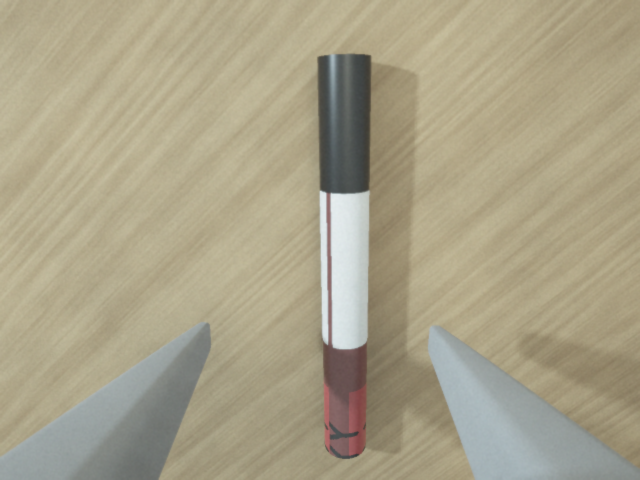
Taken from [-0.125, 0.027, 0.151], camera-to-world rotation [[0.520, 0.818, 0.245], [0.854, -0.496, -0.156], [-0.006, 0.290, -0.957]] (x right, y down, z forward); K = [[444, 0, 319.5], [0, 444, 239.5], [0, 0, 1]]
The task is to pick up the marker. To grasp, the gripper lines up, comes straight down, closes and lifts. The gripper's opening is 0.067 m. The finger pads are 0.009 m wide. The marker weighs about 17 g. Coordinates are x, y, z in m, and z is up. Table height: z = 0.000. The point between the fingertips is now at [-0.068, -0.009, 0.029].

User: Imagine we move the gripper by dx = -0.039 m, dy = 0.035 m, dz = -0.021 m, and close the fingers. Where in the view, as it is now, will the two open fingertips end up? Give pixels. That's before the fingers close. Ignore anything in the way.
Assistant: [244, 159] and [454, 162]

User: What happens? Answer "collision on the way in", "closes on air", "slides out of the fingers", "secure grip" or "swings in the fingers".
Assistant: secure grip

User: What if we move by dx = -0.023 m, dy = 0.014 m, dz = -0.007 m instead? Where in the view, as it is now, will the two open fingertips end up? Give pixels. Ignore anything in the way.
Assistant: [210, 243] and [430, 246]

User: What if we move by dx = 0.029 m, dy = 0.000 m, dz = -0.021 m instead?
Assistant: [270, 367] and [452, 369]

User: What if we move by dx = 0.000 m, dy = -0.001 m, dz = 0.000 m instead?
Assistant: [207, 336] and [425, 339]

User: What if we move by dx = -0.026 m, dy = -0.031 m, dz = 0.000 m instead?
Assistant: [76, 315] and [297, 318]
